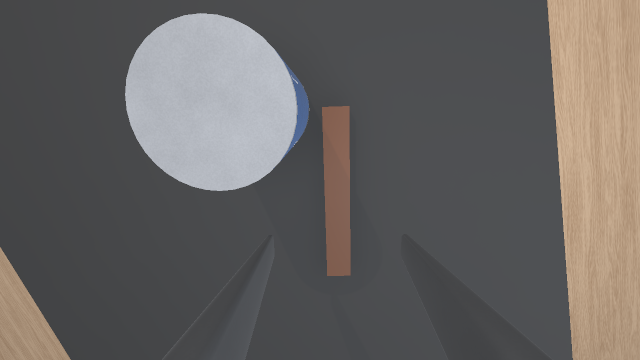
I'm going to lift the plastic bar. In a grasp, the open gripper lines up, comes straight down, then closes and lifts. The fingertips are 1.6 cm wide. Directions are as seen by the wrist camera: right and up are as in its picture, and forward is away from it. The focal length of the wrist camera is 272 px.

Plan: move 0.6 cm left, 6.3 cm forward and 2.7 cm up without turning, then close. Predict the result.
It's held firmly, and lifts cleanly.
